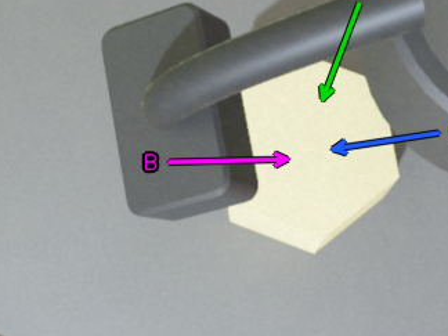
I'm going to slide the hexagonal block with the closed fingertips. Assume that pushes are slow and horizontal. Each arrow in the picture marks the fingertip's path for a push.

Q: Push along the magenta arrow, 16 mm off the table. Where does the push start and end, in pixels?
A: From (169, 162) to (286, 159)

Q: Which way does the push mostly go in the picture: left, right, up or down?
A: right

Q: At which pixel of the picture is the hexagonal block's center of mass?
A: (302, 154)

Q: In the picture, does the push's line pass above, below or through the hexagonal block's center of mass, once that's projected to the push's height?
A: Through it

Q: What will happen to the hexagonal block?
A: It slides along with almost no turn.
